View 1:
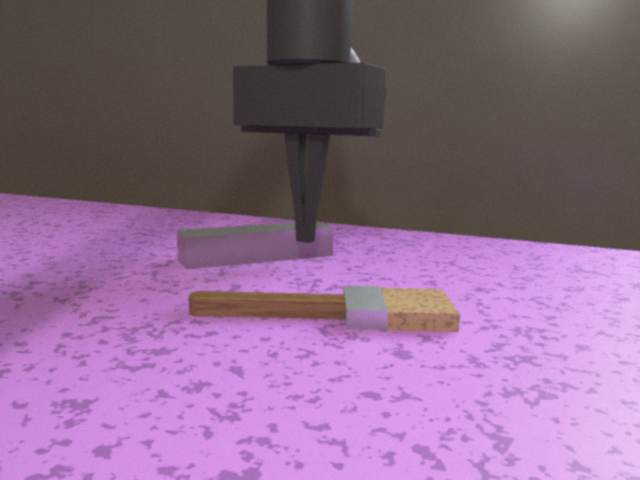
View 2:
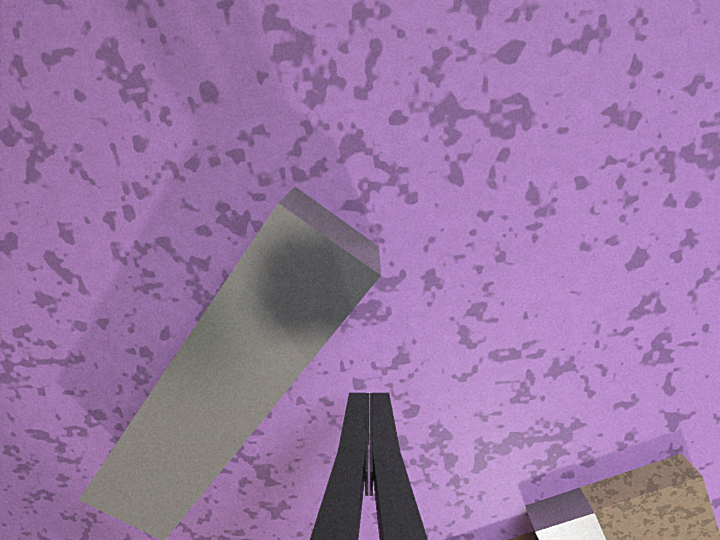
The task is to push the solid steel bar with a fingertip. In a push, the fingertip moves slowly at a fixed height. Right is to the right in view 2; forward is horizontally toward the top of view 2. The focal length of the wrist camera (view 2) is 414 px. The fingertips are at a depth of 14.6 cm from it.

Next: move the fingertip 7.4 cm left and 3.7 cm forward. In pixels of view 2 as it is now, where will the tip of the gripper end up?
(142, 307)

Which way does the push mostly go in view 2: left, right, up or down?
left

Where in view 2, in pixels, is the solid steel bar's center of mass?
(224, 376)

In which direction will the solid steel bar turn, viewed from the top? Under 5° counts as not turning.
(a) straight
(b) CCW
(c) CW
b
